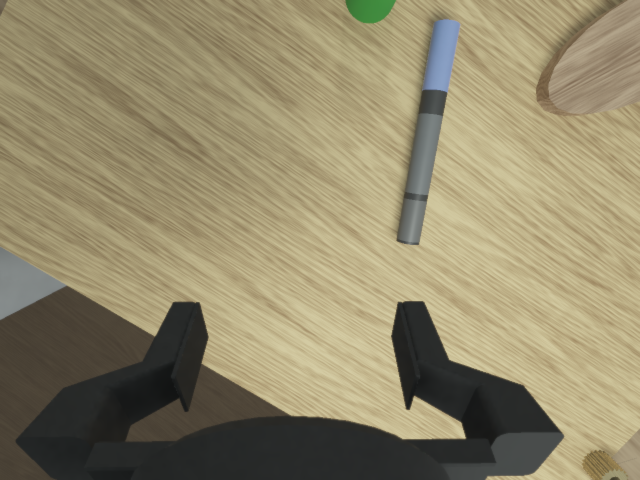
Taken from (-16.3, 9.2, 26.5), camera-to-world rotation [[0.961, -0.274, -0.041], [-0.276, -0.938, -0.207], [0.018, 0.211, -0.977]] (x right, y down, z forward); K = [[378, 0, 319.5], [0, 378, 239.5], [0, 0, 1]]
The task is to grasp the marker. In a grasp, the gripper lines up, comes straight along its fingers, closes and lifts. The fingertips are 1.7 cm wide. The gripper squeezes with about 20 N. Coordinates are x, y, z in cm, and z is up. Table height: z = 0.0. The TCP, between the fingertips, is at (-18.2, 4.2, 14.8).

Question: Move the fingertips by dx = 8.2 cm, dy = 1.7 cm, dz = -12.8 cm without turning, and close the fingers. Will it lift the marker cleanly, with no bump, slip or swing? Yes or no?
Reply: No

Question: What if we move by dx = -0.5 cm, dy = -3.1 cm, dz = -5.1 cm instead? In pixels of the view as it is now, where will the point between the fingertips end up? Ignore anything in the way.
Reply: (312, 335)

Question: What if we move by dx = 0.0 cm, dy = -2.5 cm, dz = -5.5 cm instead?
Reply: (318, 317)
